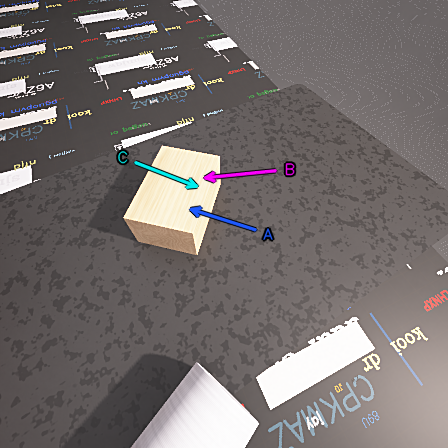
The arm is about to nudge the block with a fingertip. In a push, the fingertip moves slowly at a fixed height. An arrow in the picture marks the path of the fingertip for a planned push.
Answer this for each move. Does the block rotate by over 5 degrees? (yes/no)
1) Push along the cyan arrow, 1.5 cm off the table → yes
